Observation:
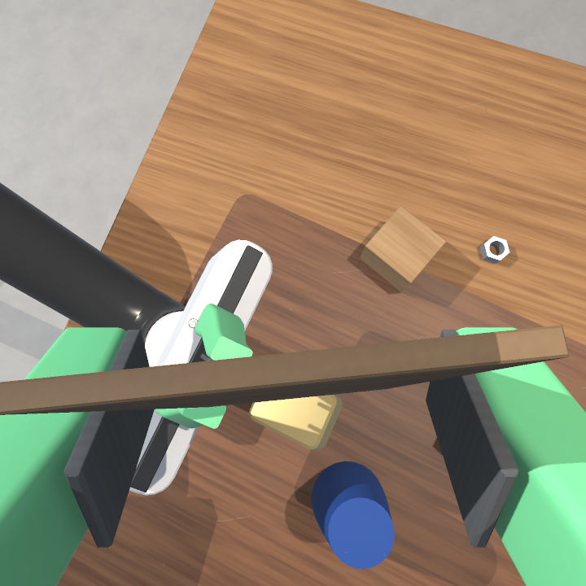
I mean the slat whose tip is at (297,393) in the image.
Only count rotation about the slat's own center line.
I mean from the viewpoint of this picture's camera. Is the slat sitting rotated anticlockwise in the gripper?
Yes
